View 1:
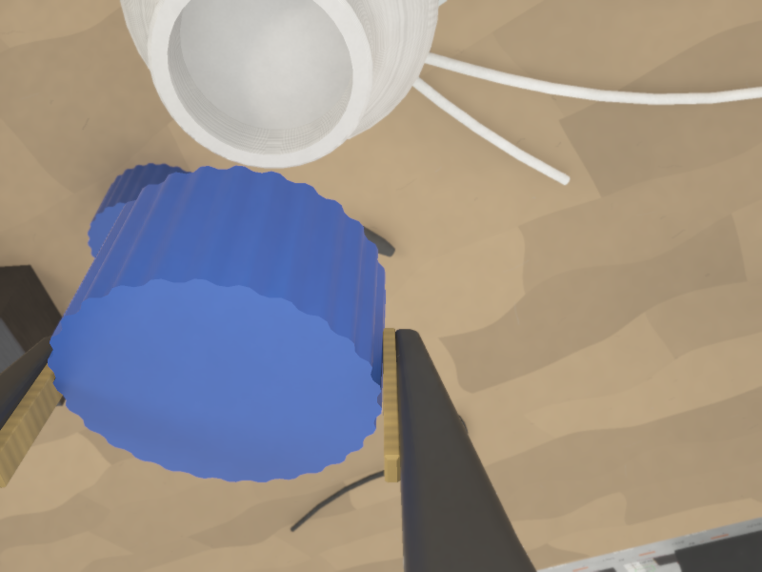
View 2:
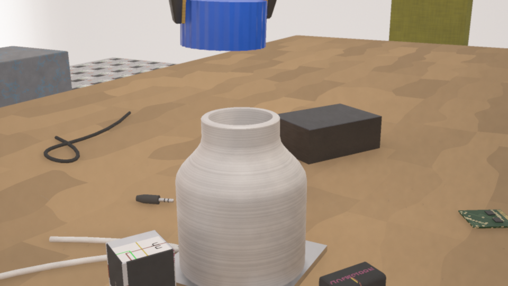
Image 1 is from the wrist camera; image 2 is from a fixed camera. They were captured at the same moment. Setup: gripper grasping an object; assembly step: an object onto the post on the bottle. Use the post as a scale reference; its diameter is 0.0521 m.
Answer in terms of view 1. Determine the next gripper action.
Tilt the object's tail end 2° right, pivoting on its leading end. Move the object 8.1 mm left and 24.0 mm towards the camera. Then guide it straight on.
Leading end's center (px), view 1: [249, 282]
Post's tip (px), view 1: [261, 75]
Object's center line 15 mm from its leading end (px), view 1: [235, 335]
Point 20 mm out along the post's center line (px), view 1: [249, 117]
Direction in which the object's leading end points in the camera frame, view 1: [0.04, -0.69, 0.73]
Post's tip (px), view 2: [240, 116]
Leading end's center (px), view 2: [223, 45]
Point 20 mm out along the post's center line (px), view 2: [240, 86]
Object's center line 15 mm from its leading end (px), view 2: [223, 22]
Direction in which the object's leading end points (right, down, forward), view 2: [-0.03, 0.96, 0.29]
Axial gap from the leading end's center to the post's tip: 43.4 mm
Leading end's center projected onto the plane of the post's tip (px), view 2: [224, 108]
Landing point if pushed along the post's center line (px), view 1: [273, 168]

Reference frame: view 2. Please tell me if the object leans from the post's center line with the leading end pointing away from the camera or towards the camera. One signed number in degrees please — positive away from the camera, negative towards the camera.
-1

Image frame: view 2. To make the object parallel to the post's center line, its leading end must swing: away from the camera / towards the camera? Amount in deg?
1° away
